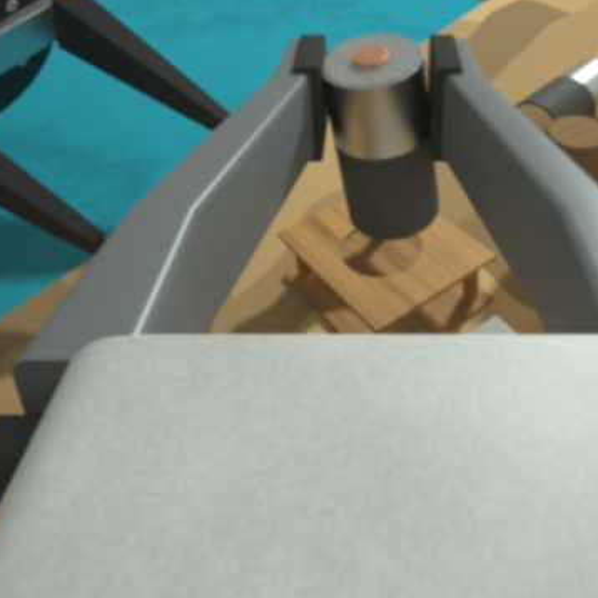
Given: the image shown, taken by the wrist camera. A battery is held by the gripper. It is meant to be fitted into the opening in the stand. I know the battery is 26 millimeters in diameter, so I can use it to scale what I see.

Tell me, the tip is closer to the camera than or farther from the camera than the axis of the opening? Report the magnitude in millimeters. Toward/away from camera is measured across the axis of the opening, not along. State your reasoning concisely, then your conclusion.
Tip at (394, 208), opening at (380, 248)
Gap along the axis ≈ 27.7 mm
Pushed straight in, it lands at (397, 280)
Its miss has a component of 33.1 px closer to the camera
Scale that way ≈ 2.23 px/mm
Offset = 33.1 / 2.23 = 14.8 mm
=> Closer, 14.8 mm

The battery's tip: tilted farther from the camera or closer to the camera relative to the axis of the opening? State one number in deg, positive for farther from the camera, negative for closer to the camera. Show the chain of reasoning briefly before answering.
If it were straight, the battery would be seen about 52° from end-on
It's seen about 47° from end-on
Its top leans 52 - 47 = 5° closer to the camera, so its tip points farther from the camera
=> +5

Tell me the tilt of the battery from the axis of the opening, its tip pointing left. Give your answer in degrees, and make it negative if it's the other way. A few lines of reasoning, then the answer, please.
Tip at (394, 208)
50 mm back along its center line: (370, 58)
If it were straight, that would be at (386, 50)
The difference has a component of 16.1 px left
At about 4.02 px/mm, that's 16.1 / 4.02 = 4.0 mm
Its top leans asin(4.0 / 50) = 5° that way, so its tip points right
=> -5

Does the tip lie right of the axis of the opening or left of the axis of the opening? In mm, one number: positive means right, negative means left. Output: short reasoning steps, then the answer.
Tip at (394, 208), opening at (380, 248)
Gap along the axis ≈ 27.7 mm
Pushed straight in, it lands at (397, 280)
Its miss has a component of 14.9 px right
Scale that way ≈ 3.19 px/mm
Offset = 14.9 / 3.19 = 4.7 mm
=> +4.7

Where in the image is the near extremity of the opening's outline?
(382, 277)

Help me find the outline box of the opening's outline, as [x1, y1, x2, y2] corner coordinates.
[340, 221, 421, 277]
